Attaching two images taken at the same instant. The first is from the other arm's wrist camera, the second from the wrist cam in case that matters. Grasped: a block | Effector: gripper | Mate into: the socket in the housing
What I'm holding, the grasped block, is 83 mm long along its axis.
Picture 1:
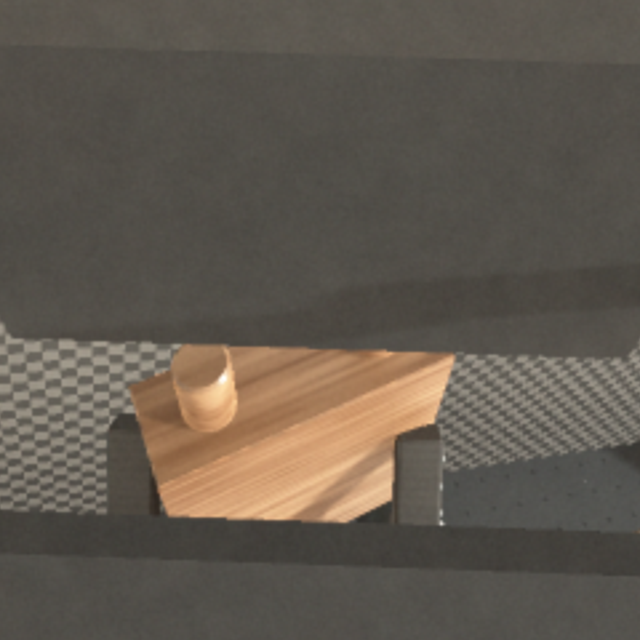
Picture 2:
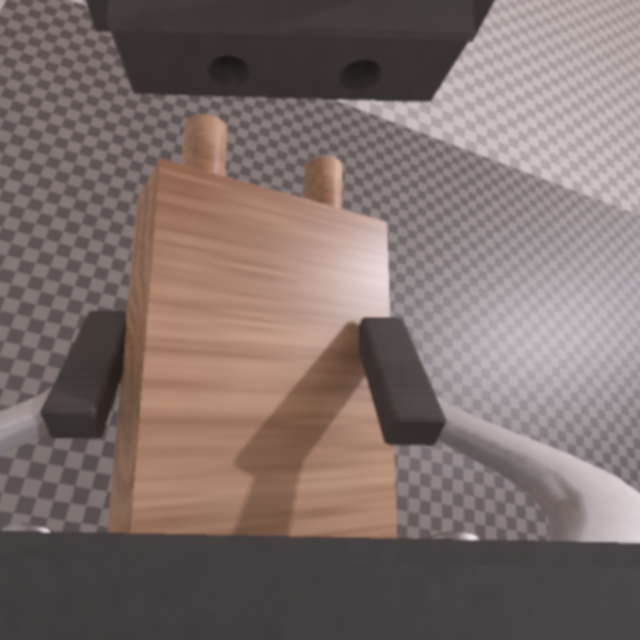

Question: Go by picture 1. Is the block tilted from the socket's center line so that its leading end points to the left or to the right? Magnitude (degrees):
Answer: 0 degrees
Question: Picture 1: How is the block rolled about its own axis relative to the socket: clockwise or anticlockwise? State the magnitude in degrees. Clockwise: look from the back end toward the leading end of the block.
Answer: clockwise, 26 degrees
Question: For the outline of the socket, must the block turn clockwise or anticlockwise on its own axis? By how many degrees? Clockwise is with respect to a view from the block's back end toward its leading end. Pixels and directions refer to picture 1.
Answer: anticlockwise, 26 degrees
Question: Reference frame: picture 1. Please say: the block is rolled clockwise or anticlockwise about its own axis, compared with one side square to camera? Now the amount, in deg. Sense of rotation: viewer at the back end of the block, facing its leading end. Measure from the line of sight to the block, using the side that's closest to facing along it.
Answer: clockwise, 23 degrees
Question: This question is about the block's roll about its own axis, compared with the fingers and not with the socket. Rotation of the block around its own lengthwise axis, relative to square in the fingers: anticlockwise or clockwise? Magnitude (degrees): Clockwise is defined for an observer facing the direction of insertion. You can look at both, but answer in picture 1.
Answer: clockwise, 26 degrees
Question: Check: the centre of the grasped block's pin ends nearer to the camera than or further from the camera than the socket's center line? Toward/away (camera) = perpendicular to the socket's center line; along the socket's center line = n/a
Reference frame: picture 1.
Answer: further
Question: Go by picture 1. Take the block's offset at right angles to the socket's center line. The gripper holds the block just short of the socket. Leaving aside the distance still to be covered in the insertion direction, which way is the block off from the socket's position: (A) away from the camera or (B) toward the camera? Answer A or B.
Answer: A
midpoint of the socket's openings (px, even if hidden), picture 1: [335, 272]
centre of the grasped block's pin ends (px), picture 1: [294, 325]
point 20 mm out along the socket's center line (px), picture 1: [331, 344]
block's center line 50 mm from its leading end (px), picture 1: [295, 449]
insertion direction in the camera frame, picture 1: [0.02, -0.69, -0.73]
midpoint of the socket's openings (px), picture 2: [294, 73]
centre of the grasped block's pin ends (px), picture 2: [268, 146]
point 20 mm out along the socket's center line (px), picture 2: [294, 153]
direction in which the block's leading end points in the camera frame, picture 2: [0.03, -0.98, 0.20]
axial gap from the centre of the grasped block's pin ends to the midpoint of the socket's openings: 17.5 mm
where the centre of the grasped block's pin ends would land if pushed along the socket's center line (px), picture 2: [269, 78]
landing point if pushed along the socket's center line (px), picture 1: [293, 260]
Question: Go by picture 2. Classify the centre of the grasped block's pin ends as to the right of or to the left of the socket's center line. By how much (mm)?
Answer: left, 5.8 mm
